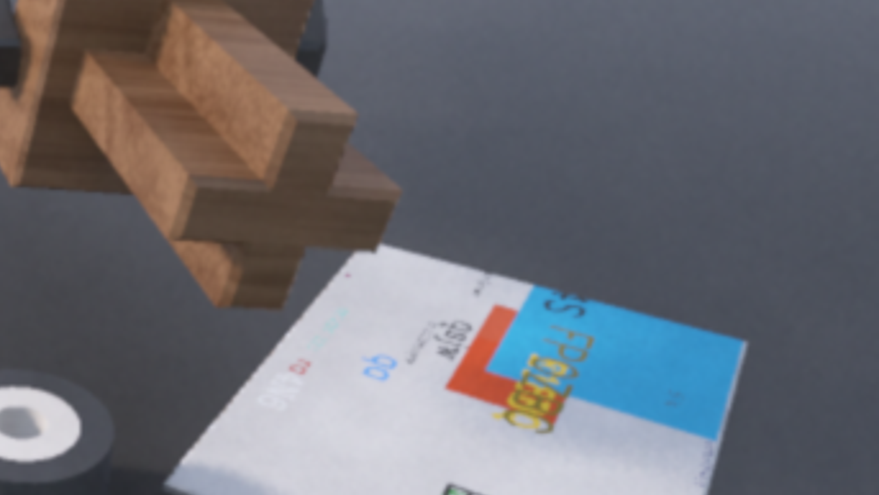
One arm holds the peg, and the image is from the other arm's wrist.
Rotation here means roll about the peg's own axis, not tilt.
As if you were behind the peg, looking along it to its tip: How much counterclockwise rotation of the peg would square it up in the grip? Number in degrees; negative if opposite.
-7

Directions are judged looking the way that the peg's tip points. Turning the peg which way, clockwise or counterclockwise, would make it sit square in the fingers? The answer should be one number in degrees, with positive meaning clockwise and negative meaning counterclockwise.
7
